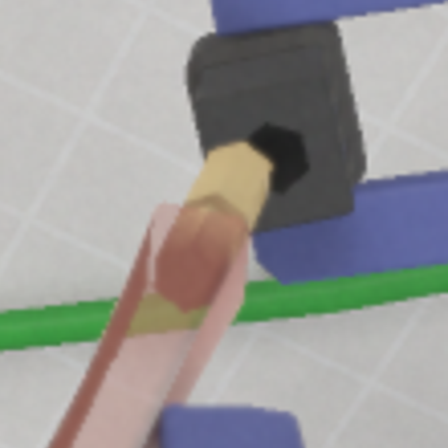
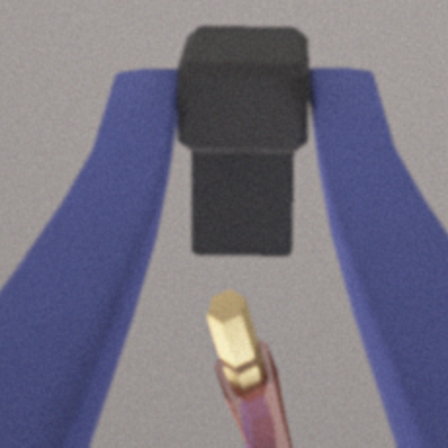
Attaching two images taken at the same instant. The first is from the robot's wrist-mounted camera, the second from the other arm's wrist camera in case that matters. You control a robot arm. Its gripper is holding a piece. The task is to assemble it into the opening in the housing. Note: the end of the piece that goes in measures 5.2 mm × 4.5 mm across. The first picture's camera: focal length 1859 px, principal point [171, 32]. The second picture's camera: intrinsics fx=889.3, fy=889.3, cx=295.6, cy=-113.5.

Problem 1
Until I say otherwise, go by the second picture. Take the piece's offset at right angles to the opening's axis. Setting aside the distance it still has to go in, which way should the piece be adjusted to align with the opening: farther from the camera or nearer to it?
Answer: Nearer

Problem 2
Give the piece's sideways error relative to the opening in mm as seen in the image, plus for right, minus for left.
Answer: -2.1 mm

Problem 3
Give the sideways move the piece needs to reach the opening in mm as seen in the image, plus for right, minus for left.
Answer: +2.1 mm

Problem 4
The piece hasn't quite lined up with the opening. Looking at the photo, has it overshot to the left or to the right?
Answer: It has overshot to the left.

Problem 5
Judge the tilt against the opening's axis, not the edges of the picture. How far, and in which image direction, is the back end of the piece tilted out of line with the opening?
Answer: 12° to the right

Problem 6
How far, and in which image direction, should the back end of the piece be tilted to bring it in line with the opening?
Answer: 12° to the left

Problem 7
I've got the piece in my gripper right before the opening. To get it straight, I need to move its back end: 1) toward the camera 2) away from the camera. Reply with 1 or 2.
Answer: 1
